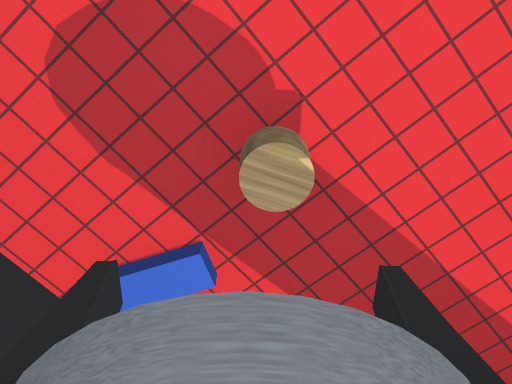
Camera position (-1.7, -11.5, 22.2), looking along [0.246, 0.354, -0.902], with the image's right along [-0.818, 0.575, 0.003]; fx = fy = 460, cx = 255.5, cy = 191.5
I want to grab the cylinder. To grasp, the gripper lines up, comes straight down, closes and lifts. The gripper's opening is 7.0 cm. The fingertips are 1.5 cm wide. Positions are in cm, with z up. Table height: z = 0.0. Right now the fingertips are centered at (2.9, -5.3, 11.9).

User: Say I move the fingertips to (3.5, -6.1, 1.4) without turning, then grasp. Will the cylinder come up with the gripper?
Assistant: No.

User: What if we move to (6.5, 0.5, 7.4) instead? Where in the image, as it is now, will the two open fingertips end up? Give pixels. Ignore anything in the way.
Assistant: (175, 348) and (339, 351)

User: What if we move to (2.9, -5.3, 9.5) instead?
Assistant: (140, 235) and (357, 239)

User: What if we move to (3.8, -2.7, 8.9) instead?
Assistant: (171, 291) and (366, 294)

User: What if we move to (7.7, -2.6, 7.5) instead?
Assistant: (105, 314) and (276, 317)
